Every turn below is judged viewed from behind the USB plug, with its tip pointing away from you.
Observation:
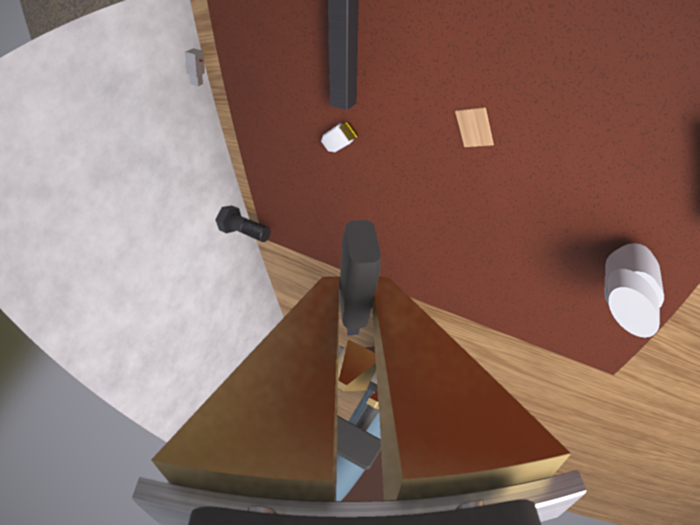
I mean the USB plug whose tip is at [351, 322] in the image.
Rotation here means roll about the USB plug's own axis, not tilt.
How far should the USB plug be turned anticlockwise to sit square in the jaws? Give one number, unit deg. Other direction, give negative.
-7

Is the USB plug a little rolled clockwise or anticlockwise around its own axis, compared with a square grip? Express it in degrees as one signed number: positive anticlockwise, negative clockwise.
7

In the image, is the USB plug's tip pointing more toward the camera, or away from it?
away
